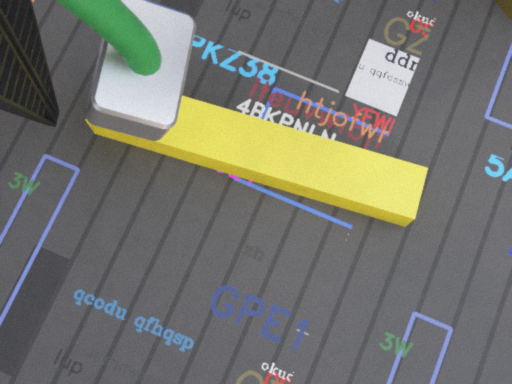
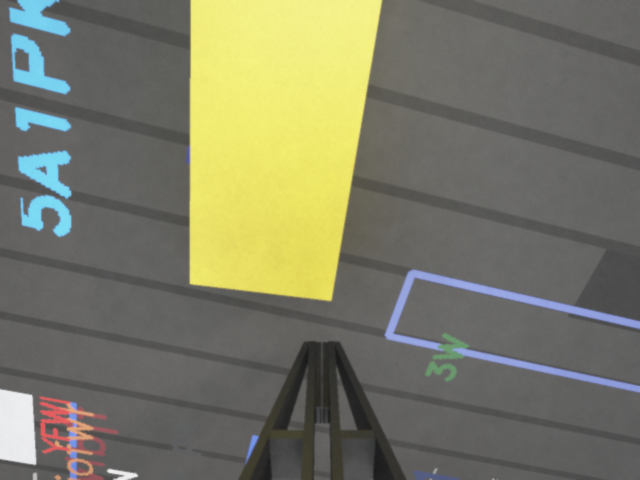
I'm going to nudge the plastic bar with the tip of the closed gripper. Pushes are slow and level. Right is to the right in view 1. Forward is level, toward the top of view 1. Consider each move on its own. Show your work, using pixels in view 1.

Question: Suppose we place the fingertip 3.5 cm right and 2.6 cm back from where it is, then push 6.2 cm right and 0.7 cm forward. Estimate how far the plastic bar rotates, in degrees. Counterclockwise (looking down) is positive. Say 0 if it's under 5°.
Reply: Center of mass: [255, 150]
Path: [116, 164] to [233, 153]
The line of the push goes through the center of mass.
The fingertip meets that side 67° from head-on, so it slides along it, and the force ends up left of the center of mass.
That turns it clockwise.
Answer: -11

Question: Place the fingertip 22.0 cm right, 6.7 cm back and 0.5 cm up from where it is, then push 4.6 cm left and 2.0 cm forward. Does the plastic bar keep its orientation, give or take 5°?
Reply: Center of mass: [255, 150]
Path: [475, 241] to [383, 202]
The line of the push goes through the center of mass.
That leaves almost no lever to turn it.
Answer: Yes

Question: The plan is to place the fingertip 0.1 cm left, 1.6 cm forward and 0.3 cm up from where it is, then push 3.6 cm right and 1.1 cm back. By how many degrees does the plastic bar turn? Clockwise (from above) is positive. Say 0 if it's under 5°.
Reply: Center of mass: [255, 150]
Path: [52, 89] to [118, 108]
The line of the push goes through the center of mass.
That leaves almost no lever to turn it.
Answer: 0

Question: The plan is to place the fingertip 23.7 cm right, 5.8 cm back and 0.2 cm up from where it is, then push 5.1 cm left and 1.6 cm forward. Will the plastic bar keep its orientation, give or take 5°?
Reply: Center of mass: [255, 150]
Path: [504, 225] to [405, 195]
The line of the push goes through the center of mass.
That leaves almost no lever to turn it.
Answer: Yes

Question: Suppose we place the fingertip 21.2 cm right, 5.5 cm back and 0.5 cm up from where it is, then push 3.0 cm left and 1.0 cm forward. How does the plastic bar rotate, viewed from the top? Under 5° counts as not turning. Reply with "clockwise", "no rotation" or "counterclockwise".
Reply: Center of mass: [255, 150]
Path: [458, 218] to [399, 200]
Looking along the push, its line passes 0.3 cm left of the center of mass.
That leaves almost no lever to turn it.
Answer: no rotation
